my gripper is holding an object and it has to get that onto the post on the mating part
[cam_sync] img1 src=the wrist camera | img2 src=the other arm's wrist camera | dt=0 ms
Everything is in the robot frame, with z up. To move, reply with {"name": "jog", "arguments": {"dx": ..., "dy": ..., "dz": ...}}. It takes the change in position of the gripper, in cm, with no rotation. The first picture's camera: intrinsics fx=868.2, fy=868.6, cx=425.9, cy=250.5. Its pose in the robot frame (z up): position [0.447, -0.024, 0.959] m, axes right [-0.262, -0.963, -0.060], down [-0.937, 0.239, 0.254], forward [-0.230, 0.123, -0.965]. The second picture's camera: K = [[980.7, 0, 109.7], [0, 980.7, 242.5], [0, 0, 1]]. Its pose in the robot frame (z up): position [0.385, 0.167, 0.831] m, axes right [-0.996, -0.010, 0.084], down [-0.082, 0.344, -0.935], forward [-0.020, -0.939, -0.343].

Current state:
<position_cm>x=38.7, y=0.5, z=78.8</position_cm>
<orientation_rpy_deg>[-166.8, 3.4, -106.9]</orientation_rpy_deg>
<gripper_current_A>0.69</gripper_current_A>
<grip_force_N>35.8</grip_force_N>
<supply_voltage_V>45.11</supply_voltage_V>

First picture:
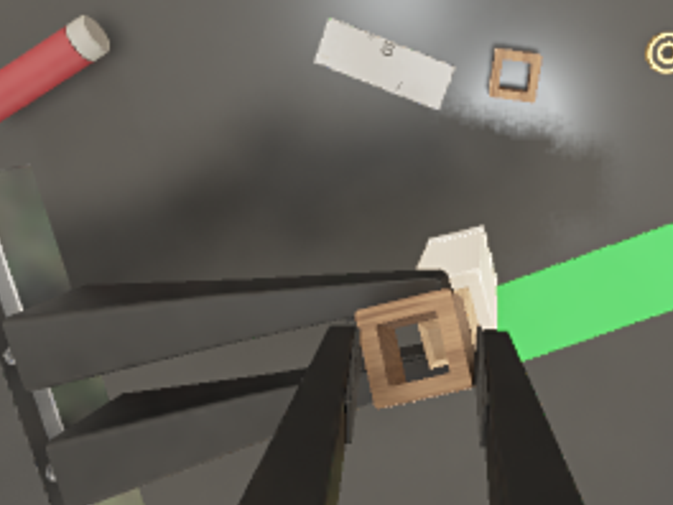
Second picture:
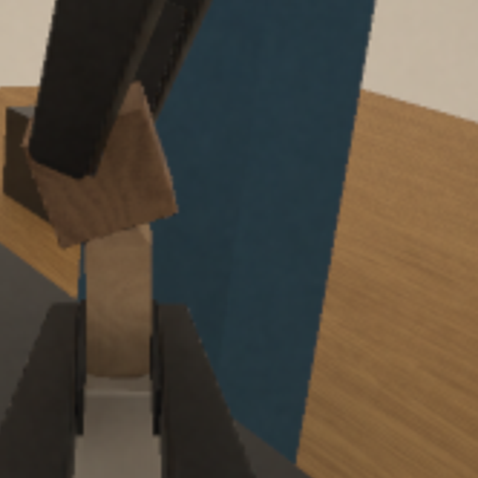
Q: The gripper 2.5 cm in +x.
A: {"name": "jog", "arguments": {"dx": 2.5, "dy": 0.0, "dz": 0.0}}
